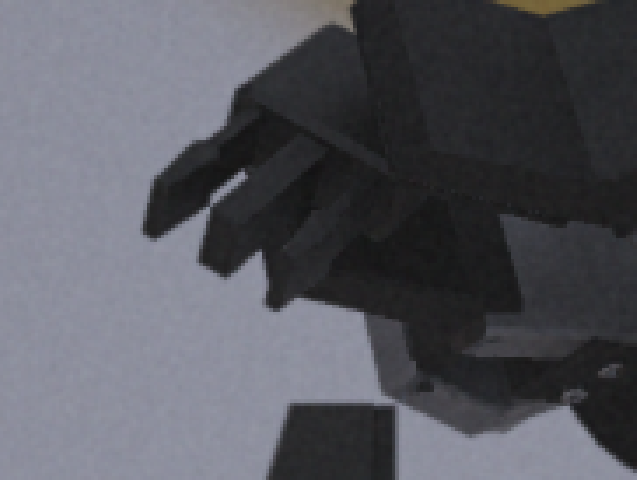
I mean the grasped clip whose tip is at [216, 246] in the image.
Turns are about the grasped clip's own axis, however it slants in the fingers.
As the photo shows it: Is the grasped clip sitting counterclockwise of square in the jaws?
yes
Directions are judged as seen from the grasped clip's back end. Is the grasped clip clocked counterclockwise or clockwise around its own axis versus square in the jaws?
clockwise
